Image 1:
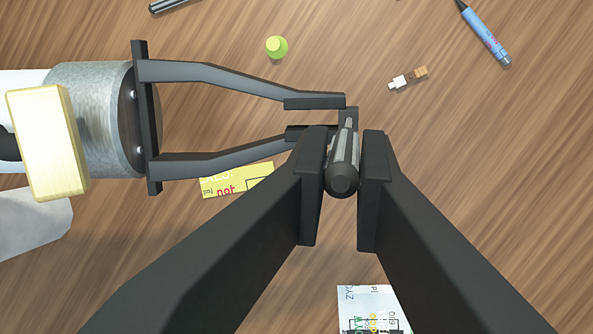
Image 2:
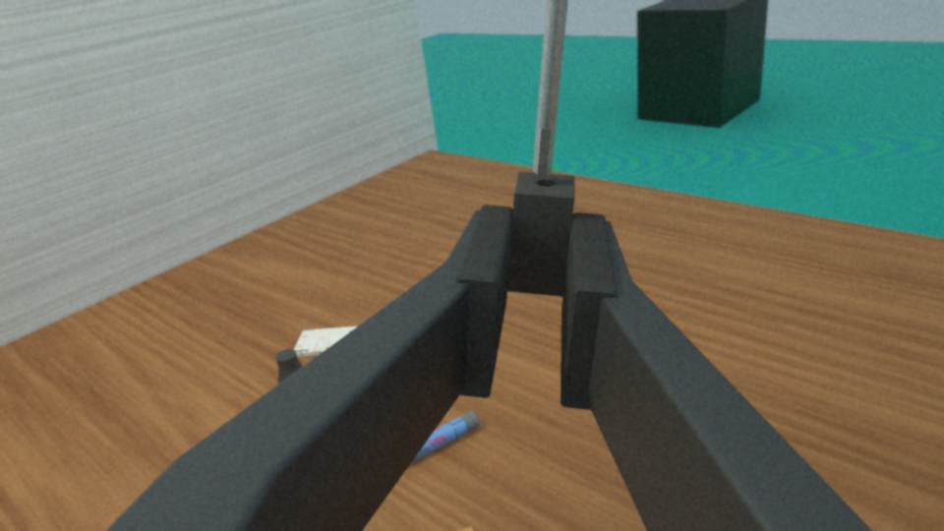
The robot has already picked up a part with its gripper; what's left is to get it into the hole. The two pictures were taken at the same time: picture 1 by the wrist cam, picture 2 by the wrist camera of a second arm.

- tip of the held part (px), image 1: (349, 120)
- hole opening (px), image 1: (348, 121)
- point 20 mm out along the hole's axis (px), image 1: (347, 126)
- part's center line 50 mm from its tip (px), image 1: (347, 135)
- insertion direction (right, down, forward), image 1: [0.14, -0.25, 0.96]
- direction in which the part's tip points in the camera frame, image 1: [0.14, -0.25, 0.96]
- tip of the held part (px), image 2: (541, 172)
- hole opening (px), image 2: (545, 183)
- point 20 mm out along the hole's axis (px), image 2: (554, 87)
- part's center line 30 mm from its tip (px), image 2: (555, 21)
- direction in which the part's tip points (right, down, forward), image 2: [-0.03, 0.87, 0.49]
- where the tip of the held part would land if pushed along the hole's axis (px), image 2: (541, 181)
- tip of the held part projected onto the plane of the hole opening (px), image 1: (349, 119)
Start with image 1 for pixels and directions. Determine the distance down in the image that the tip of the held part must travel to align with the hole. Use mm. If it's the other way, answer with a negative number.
+1.0
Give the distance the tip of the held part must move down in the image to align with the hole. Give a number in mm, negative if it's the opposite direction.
+1.0
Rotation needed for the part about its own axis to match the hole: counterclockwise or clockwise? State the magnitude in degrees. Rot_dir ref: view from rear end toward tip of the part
Unclear from this view: somewhere between 23° clockwise and 11° counterclockwise. A closer look or another angle would help.
